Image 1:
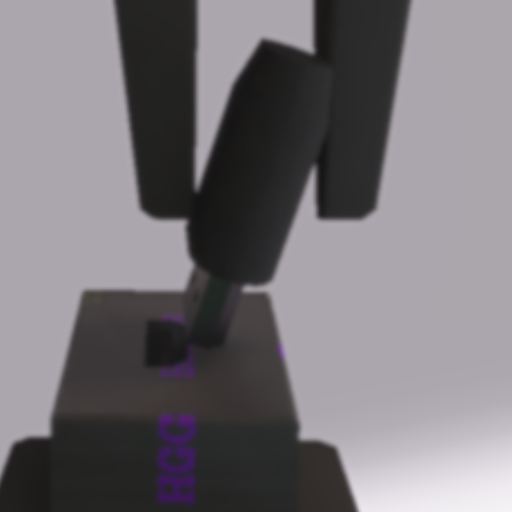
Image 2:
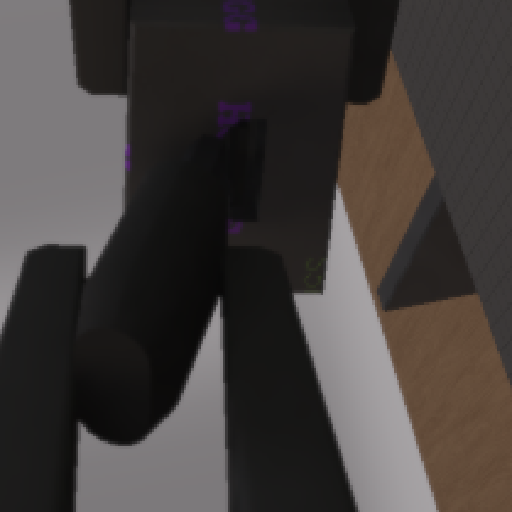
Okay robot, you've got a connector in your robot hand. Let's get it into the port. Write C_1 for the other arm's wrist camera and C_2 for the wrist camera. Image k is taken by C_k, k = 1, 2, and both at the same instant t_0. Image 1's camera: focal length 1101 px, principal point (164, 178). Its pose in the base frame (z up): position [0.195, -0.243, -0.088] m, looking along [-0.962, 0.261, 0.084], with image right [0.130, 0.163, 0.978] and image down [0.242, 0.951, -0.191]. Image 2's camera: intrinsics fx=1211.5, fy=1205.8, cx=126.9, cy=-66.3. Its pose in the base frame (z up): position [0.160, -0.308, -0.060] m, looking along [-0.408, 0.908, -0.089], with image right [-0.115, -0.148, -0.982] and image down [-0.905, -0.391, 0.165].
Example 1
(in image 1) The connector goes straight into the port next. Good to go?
Not yet. Swing the connector's tail end 17° to the left, pivoting on its tip. Move the connector 4.2 mm to the left and 0.7 mm toward the viewer. Then push it straight in.
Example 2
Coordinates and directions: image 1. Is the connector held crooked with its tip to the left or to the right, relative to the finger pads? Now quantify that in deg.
Left, 17°
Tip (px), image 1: (202, 325)
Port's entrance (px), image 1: (166, 342)
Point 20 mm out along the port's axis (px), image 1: (167, 177)
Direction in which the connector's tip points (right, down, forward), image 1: [-0.30, 0.92, 0.24]
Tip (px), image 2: (205, 184)
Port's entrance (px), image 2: (241, 171)
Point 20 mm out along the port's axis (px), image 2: (253, 286)
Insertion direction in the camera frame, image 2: [0.02, -0.41, 0.91]
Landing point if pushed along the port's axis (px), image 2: (205, 174)
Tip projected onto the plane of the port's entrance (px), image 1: (201, 340)
